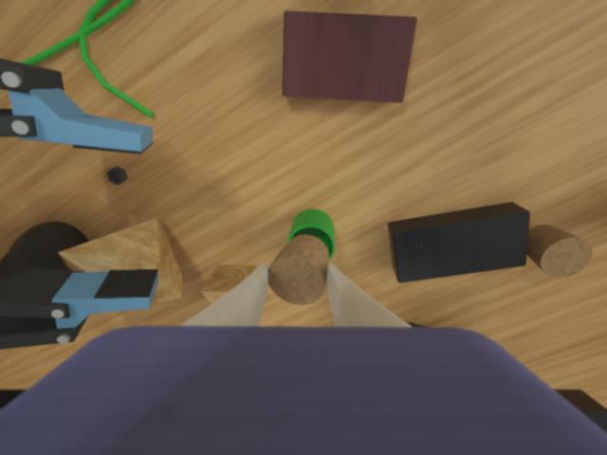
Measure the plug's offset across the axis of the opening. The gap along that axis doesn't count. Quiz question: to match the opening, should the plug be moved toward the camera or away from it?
Away from it
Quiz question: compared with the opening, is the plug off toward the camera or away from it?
Toward it
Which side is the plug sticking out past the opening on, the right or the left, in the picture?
left
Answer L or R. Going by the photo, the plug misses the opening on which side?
L
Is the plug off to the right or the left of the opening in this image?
The left
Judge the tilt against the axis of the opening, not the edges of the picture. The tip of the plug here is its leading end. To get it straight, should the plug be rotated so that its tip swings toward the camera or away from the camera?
Away from the camera
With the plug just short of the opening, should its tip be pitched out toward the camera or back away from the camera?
Back away from the camera
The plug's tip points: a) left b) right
b
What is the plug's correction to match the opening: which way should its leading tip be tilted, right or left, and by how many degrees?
Left, 10 degrees
